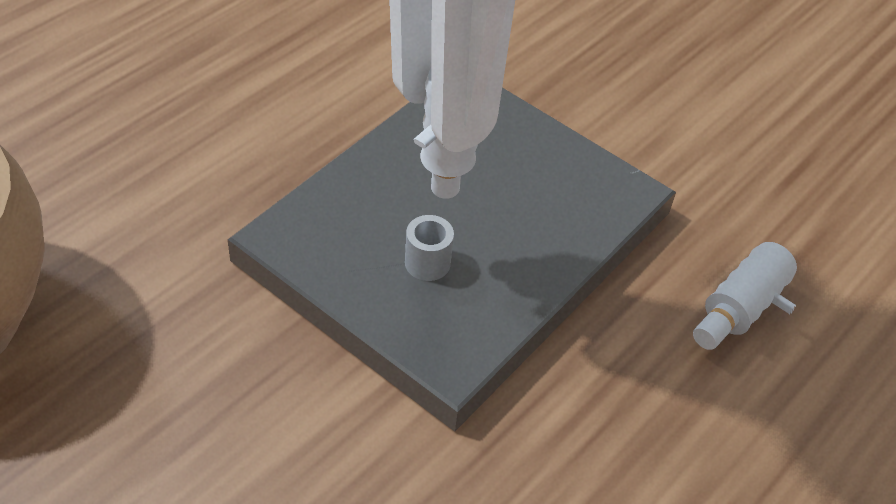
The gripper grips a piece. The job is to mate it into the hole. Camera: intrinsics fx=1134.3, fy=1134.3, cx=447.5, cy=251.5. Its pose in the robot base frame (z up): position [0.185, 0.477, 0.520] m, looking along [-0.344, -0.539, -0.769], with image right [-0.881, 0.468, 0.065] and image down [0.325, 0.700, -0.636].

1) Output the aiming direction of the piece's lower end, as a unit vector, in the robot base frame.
[0.00, 0.00, -1.00]
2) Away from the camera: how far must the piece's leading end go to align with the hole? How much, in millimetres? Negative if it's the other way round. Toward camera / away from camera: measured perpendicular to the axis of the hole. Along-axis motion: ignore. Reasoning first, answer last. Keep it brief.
Lower end at [445, 188], hole at [430, 232]
Gap along the axis ≈ 12.9 mm
Pushed straight in, it lands at [441, 224]
Its miss has a component of 9.7 px farther from the camera
Scale that way ≈ 3.07 px/mm
Offset = 9.7 / 3.07 = 3.2 mm
Final answer: -3.2
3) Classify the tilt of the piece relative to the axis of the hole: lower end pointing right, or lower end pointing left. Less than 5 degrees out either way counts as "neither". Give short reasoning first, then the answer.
Lower end at [445, 188]
10 mm back along its center line: [448, 159]
If it were straight, that would be at [448, 159]
The difference has a component of 0.0 px right
At about 4.32 px/mm, that's 0.0 / 4.32 = 0.0 mm
Its tail end leans asin(0.0 / 10) = 0° that way
Final answer: neither
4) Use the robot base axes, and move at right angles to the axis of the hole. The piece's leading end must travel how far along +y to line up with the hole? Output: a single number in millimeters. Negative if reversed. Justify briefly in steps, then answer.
Move right ≈ -2.7 mm, along [-0.85, 0.52, 0.00]
Move farther from the camera ≈ -3.2 mm, along [-0.52, -0.85, 0.00]
y: -2.7 × 0.52 + -3.2 × -0.85 = 1.3 mm
Final answer: 1.3
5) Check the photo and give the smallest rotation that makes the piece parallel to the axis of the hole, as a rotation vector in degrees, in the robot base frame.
[0, 0, 0]
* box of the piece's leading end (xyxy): [430, 178, 459, 199]
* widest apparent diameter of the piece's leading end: 29 px
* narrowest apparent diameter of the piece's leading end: 21 px
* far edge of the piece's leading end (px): [446, 178]
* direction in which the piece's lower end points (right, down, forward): [-0.07, 0.64, 0.77]
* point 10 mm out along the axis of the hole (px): [432, 205]
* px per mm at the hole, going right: 4.1
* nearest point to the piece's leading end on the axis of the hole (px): [433, 197]
